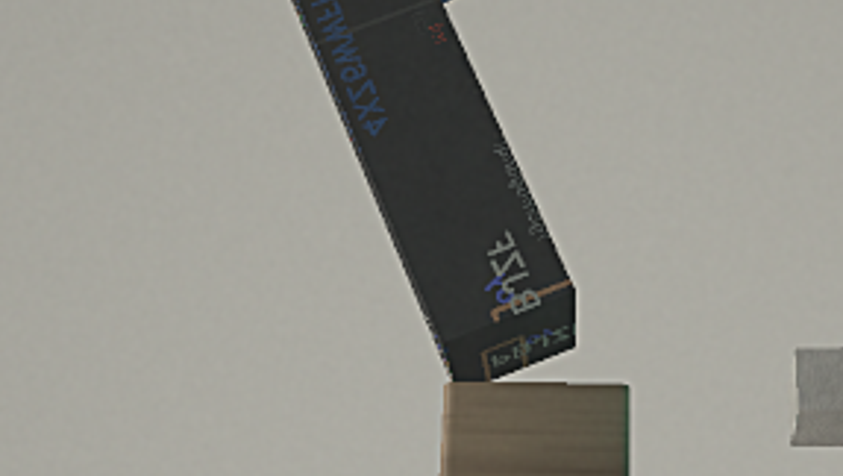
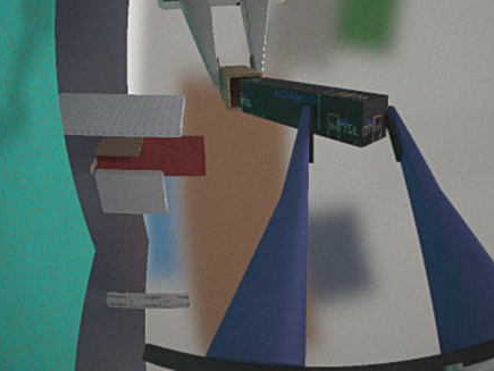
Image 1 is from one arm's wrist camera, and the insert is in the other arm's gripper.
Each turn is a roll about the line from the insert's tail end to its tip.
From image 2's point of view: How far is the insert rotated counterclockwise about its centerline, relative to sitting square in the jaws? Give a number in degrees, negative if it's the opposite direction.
0
